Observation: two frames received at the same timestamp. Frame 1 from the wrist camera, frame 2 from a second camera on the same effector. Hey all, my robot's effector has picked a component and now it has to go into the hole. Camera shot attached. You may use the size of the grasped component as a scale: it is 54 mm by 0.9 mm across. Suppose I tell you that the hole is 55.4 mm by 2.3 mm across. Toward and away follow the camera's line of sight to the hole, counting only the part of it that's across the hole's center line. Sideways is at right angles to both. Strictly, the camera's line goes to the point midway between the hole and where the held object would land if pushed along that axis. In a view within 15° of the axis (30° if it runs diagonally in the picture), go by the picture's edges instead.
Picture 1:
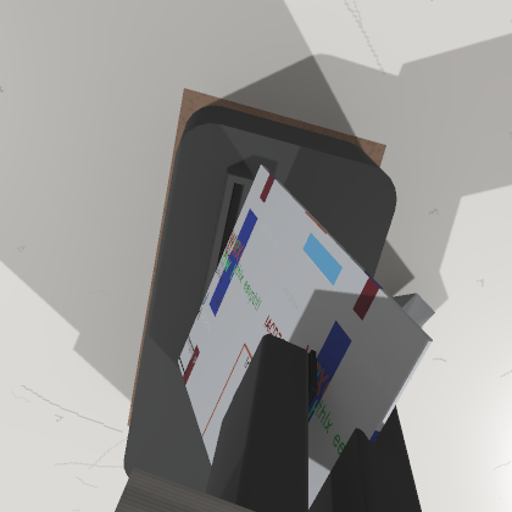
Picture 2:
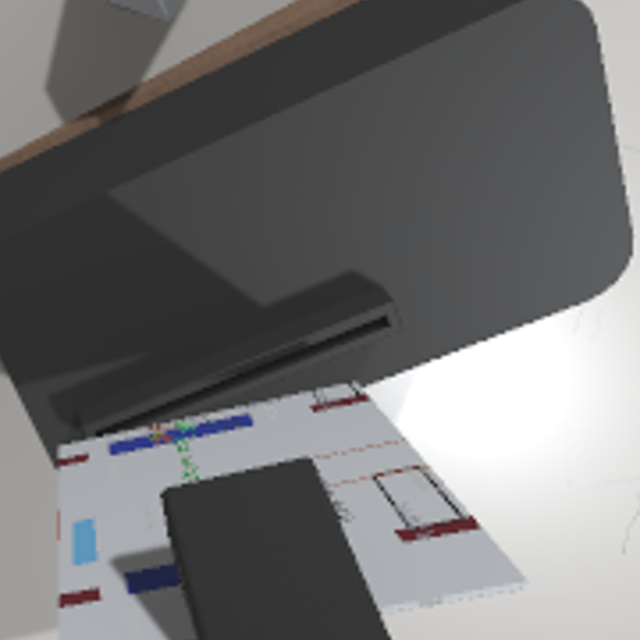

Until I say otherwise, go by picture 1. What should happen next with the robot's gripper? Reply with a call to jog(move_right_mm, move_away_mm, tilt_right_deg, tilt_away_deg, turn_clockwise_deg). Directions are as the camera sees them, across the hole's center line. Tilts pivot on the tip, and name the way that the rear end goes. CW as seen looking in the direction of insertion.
jog(-0.3, 7.8, -12, -3, -11)
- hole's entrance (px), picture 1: (216, 290)
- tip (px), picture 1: (218, 269)
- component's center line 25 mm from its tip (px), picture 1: (242, 313)
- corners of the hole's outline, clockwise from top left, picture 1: (234, 183), (243, 185), (200, 383), (192, 382)
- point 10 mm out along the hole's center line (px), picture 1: (215, 305)
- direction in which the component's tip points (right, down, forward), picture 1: [-0.33, -0.52, 0.78]
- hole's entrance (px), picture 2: (237, 381)
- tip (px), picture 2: (203, 416)
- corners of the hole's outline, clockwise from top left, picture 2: (94, 432), (385, 316), (389, 326), (99, 441)
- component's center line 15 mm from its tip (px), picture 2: (213, 442)
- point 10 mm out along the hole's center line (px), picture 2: (247, 407)
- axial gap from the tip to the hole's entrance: 5.9 mm
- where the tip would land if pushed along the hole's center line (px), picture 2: (198, 401)
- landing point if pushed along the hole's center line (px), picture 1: (218, 261)
